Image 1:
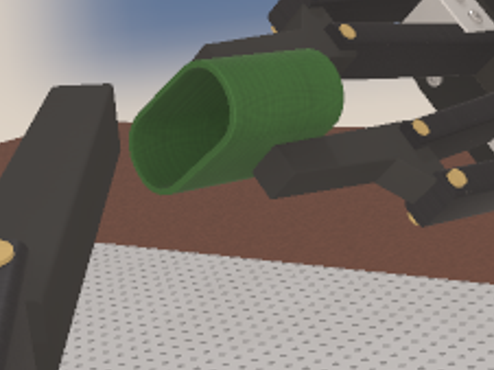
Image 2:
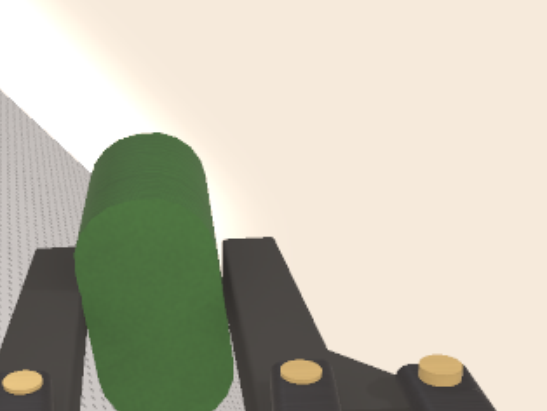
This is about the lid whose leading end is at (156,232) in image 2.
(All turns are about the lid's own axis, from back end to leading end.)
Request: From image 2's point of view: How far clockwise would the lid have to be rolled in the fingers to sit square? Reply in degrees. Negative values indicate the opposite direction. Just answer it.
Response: +7

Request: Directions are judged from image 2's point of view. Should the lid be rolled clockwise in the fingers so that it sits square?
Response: Yes

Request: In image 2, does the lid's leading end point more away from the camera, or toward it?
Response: Away

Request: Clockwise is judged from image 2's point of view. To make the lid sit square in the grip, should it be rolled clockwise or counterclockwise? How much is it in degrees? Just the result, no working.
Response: 7° clockwise

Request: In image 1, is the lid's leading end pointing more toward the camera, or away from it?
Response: Toward
